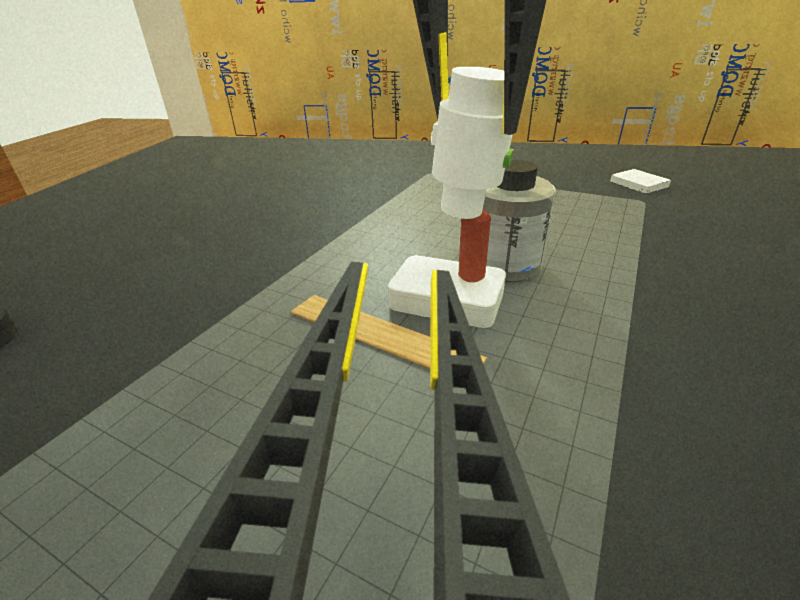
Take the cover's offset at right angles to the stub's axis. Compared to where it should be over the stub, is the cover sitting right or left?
left
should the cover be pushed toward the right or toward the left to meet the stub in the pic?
toward the right
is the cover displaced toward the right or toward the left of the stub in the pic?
toward the left
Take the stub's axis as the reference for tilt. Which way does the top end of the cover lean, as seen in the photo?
Right
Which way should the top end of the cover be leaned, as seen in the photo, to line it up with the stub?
Left
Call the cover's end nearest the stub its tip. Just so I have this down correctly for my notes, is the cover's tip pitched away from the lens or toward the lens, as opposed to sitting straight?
Away
